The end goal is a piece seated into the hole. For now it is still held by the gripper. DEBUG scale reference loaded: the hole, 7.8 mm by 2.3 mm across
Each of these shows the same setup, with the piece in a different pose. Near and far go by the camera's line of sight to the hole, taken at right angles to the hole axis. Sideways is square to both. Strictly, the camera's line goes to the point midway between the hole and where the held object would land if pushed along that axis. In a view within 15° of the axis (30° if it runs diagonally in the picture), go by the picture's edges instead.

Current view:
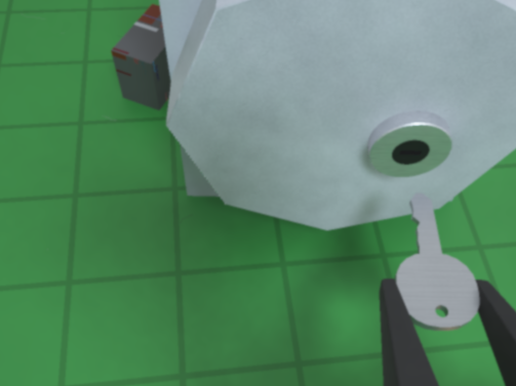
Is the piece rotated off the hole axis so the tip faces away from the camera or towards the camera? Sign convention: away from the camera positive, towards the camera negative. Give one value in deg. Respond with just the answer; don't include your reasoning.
0
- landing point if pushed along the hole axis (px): (410, 152)
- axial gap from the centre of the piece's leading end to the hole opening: 19.1 mm

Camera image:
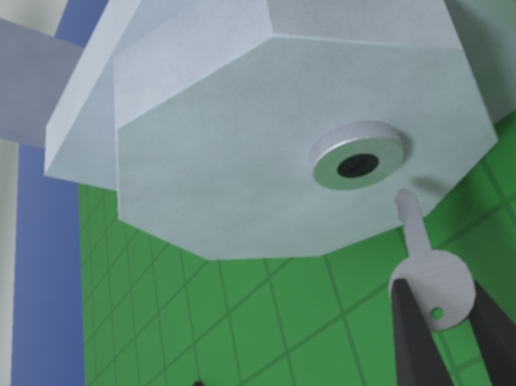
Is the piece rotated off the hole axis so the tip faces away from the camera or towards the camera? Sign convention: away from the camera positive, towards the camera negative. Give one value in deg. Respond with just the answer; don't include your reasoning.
0
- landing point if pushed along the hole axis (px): (399, 183)
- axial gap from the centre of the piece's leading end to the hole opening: 3.0 mm

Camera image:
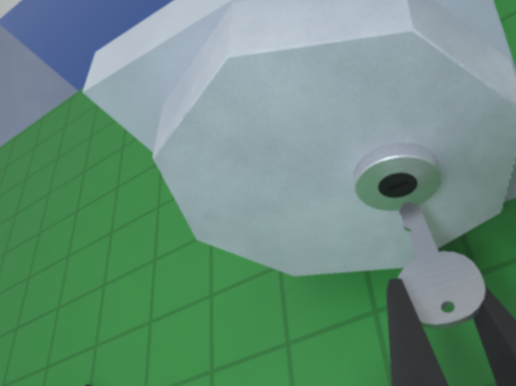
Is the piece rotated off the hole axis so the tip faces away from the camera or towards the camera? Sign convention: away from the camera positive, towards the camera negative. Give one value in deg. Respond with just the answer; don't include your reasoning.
4
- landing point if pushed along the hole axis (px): (405, 196)
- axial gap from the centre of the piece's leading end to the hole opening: 3.7 mm

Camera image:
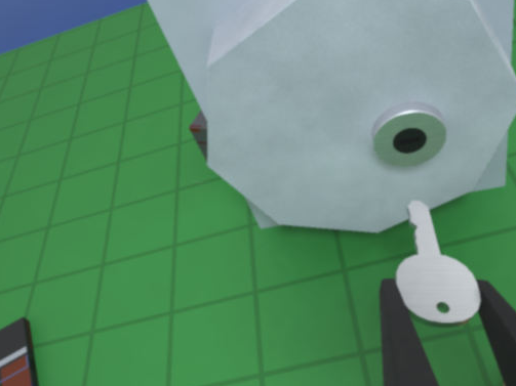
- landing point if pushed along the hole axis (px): (401, 128)
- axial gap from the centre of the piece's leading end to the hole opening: 40.4 mm

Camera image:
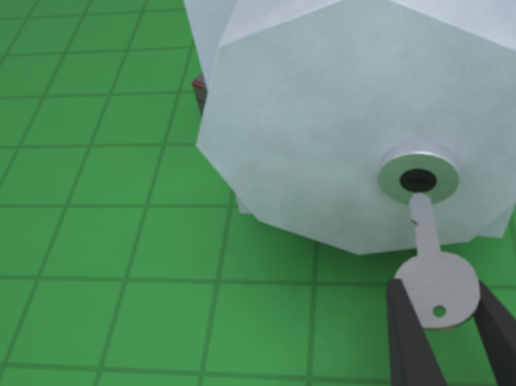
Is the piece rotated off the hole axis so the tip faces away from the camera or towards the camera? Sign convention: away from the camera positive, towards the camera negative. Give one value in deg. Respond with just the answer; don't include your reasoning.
-5
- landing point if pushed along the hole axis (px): (420, 166)
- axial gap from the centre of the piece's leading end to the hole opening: 13.2 mm

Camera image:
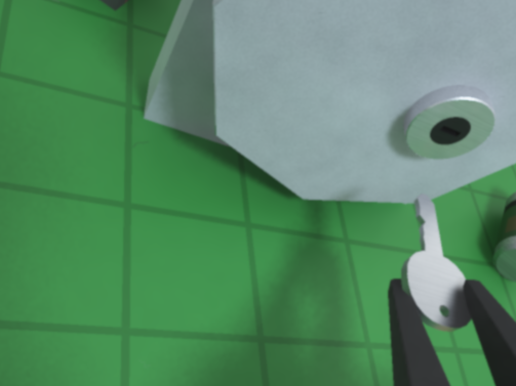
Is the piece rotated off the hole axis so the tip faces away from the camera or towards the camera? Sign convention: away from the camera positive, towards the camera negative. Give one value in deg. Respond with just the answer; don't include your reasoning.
1
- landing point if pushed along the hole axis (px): (415, 159)
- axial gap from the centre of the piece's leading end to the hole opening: 16.8 mm

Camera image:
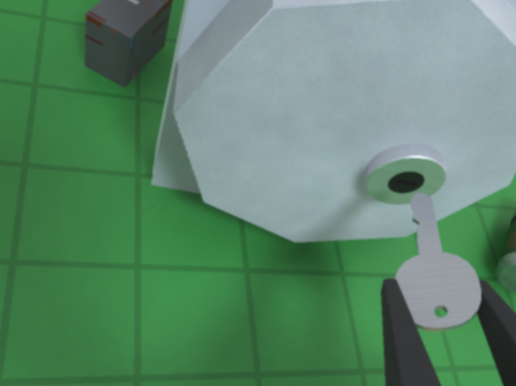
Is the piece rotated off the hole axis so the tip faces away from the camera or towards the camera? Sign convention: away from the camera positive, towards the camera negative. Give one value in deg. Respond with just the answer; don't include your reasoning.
0
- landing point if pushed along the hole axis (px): (413, 164)
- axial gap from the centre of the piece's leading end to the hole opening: 13.4 mm

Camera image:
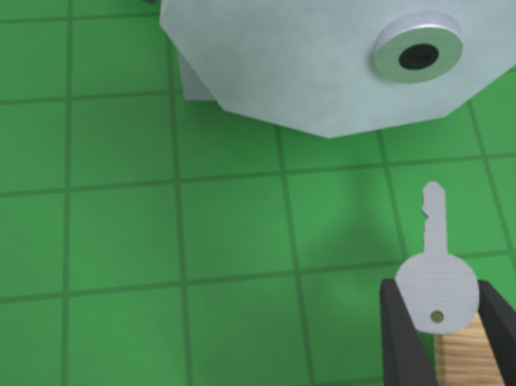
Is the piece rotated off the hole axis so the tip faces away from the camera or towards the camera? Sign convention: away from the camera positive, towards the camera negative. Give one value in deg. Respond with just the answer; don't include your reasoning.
-4
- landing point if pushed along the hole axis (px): (419, 72)
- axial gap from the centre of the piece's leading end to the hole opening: 44.5 mm
